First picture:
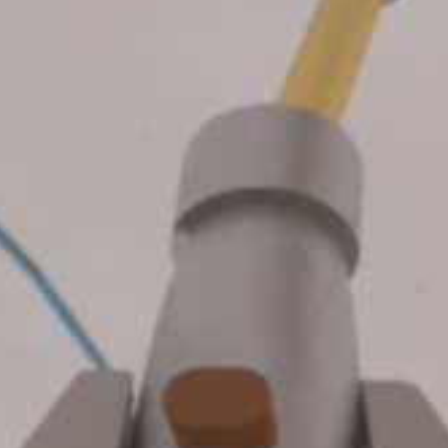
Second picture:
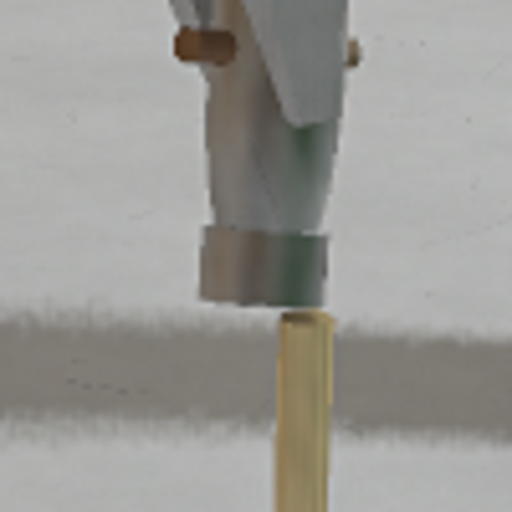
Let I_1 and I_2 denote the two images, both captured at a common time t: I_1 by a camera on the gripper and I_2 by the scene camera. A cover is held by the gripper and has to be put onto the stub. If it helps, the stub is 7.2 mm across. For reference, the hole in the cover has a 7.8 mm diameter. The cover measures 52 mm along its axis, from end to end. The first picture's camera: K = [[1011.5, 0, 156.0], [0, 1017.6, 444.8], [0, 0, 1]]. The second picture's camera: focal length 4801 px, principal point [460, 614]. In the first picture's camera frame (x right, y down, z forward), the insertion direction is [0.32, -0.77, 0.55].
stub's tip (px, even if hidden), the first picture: [269, 208]
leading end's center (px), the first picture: [271, 171]
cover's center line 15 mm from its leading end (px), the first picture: [258, 304]
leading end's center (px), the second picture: [260, 304]
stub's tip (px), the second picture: [306, 317]
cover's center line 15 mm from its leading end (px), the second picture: [268, 187]
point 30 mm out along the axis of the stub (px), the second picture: [314, 90]
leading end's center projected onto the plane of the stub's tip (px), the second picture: [260, 320]
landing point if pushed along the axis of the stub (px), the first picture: [277, 156]
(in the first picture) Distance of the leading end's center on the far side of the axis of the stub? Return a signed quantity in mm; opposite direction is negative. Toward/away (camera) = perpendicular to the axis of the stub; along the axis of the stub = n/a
-6.2
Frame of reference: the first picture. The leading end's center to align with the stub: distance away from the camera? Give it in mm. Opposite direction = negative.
6.2
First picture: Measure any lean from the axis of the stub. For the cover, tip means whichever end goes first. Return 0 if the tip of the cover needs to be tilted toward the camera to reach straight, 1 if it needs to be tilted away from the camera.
1
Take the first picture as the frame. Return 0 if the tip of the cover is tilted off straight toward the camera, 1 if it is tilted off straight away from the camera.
0
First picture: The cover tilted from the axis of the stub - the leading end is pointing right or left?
left
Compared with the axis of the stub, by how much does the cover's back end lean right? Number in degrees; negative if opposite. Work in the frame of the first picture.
12
